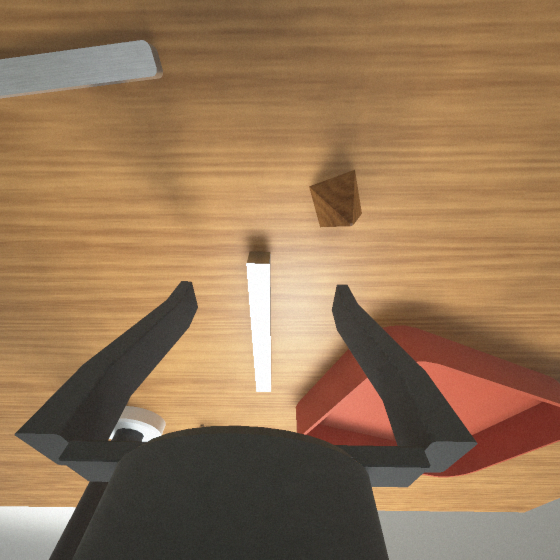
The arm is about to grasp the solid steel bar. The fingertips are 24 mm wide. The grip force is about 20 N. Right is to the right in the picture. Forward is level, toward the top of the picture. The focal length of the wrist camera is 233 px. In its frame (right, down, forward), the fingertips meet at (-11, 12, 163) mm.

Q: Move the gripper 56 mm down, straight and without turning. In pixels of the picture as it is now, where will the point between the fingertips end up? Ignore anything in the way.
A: (268, 256)

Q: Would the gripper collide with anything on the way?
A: Yes.

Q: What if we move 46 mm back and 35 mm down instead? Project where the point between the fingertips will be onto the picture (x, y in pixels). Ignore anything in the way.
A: (268, 310)

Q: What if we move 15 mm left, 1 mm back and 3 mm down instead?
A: (244, 294)

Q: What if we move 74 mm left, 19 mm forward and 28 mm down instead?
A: (167, 252)

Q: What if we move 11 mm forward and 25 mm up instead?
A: (261, 309)

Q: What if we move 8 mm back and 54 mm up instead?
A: (258, 372)

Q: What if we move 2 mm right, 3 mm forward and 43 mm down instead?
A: (270, 260)

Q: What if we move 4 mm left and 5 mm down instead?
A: (259, 292)

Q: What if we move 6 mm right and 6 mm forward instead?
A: (273, 289)
